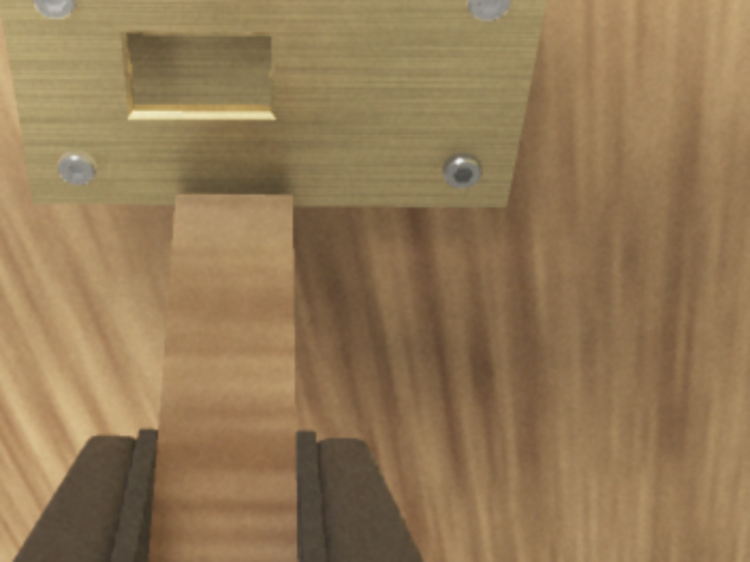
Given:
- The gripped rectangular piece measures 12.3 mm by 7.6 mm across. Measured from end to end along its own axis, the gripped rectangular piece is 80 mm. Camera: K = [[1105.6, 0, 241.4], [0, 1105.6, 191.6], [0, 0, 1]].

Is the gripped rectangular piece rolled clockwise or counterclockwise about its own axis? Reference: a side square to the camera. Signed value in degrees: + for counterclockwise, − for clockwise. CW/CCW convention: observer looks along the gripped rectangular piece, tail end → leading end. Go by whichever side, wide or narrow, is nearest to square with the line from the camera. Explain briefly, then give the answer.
Across its leading end, its midline runs from (185, 211) to (284, 212)
Square to the camera, that would run from (184, 210) to (284, 213)
So it's rolled about 2° counterclockwise
=> 2

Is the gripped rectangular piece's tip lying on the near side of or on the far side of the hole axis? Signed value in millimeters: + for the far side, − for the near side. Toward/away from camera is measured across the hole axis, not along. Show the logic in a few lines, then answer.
Leading end at (234, 212), hole at (200, 76)
Gap along the axis ≈ 0.7 mm
Pushed straight in, it lands at (235, 208)
Its miss has a component of 128.8 px to the far side
Scale that way ≈ 7.58 px/mm
Offset = 128.8 / 7.58 = 17.0 mm
=> 17.0

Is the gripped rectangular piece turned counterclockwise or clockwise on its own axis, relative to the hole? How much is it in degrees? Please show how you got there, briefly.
Across its leading end, its midline runs from (185, 211) to (284, 212)
Matched to the hole, that would run from (185, 211) to (284, 212)
So it's rolled about 0°
=> 0°

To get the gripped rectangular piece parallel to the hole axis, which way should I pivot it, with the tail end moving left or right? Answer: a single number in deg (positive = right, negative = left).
-1

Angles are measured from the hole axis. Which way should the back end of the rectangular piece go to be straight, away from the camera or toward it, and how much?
Toward the camera, 10 degrees.

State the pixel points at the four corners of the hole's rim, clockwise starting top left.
(125, 35), (271, 36), (270, 115), (132, 114)

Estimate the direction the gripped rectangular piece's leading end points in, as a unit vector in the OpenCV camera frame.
[0.02, -0.76, 0.64]

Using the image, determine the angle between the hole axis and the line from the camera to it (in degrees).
34

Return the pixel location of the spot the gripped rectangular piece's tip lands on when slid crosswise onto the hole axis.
(199, 80)
